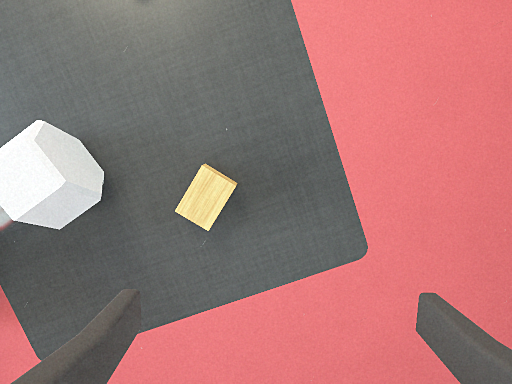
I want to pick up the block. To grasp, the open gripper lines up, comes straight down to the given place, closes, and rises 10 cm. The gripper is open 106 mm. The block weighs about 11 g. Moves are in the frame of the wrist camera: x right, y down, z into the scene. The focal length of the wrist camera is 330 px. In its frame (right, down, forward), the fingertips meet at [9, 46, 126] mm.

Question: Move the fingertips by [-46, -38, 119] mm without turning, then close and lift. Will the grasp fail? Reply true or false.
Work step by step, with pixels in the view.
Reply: Open fingertips: [134, 201] and [277, 203]
Their height above the table: 9 mm
Way in: clear.
The fingers overlap it by 7 mm from their tips.
Width at the pads: 39 mm
Once gripped, the pads press on it about 5° from head-on.
Weight: about 11 g
Center of mass: [206, 196], 5 mm horizontally from the middle of where it's gripped
The pads can hold that.
Answer: false
